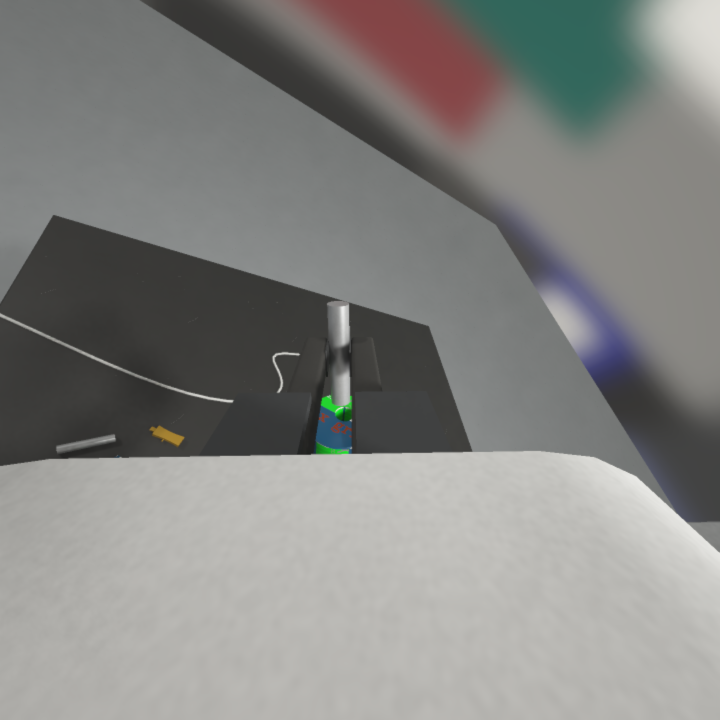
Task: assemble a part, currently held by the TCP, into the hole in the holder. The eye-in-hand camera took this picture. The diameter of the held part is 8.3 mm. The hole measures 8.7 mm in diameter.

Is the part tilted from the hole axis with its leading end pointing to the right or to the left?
Right
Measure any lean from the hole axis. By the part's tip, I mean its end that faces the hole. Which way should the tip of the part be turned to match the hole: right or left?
Left
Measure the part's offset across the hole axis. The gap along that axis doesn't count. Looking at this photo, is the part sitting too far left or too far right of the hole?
It's sitting too far left.
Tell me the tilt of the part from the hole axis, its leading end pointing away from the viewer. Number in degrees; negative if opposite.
-13.9
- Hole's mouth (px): (344, 413)
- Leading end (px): (340, 400)
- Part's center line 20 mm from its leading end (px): (339, 359)
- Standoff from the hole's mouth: 0.92 cm
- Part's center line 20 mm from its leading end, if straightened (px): (343, 366)
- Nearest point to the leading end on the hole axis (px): (346, 400)
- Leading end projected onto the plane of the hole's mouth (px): (339, 414)
